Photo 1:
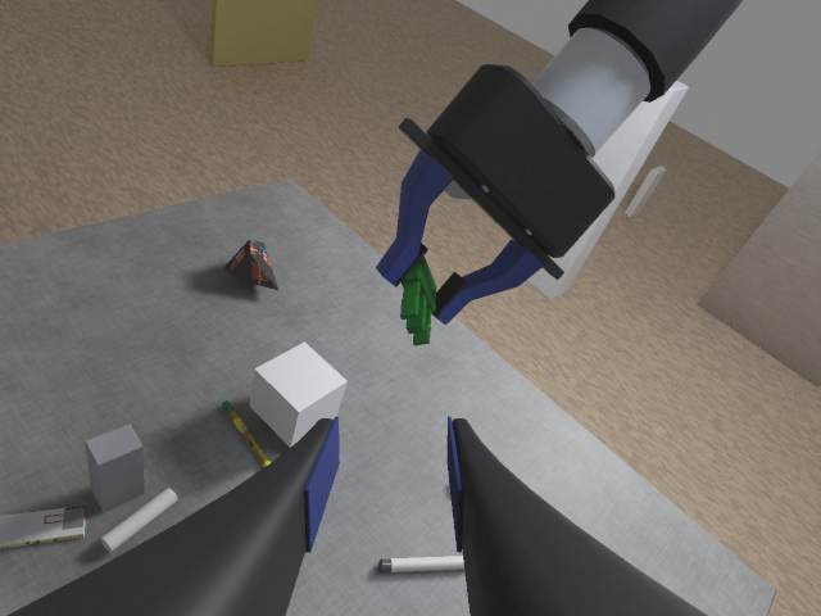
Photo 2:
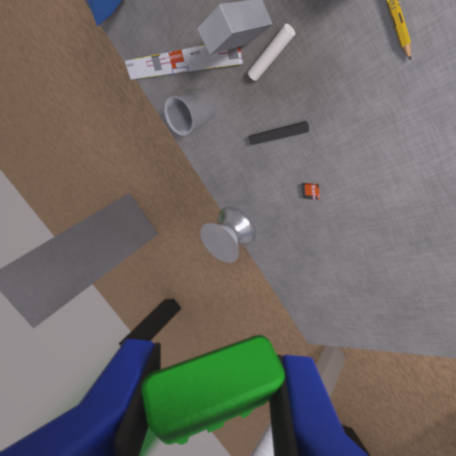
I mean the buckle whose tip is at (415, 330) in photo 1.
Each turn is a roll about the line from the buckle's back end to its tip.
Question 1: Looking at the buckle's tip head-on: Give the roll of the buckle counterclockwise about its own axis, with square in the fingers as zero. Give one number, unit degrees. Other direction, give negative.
-25
